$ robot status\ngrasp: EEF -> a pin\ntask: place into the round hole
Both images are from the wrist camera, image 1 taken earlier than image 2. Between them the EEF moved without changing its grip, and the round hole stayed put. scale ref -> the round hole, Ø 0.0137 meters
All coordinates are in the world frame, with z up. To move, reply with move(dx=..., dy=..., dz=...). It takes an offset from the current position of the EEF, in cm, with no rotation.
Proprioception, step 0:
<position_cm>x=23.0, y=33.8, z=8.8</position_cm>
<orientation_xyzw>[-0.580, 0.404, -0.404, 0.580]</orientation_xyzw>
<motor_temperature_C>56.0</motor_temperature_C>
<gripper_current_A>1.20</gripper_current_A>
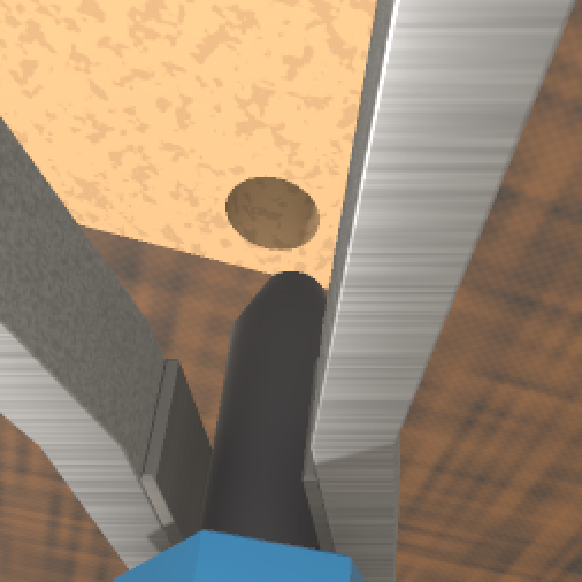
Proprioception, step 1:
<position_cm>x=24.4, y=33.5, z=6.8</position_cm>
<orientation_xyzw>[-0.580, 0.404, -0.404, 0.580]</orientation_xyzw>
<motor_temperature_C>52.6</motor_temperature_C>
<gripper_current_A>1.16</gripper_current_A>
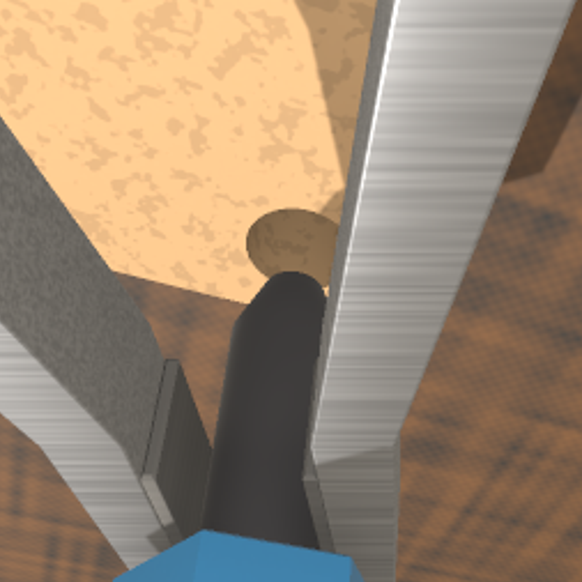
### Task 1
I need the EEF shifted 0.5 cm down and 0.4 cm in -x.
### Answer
move(dx=-0.4, dy=0.0, dz=-0.5)

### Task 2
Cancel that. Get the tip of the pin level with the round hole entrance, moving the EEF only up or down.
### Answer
move(dx=0.0, dy=0.0, dz=-0.7)

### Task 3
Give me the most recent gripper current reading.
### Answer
1.16 A

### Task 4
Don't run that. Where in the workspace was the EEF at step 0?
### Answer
x=23.0, y=33.8, z=8.8
